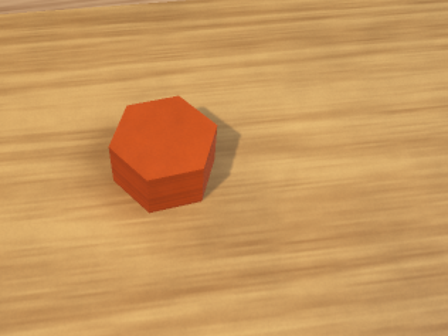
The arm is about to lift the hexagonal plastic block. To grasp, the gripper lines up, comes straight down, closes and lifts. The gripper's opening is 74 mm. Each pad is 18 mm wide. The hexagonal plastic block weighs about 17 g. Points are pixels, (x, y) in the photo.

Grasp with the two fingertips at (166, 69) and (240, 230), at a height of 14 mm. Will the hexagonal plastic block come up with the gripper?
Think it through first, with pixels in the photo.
Way in: clear.
The fingers overlap it by 6 mm from their tips.
Width at the pads: 32 mm
Once gripped, the pads press on it head-on.
Weight: about 17 g
Center of mass: (164, 153), 11 mm horizontally from the middle of where it's gripped
The pads can hold that.
Answer: Yes
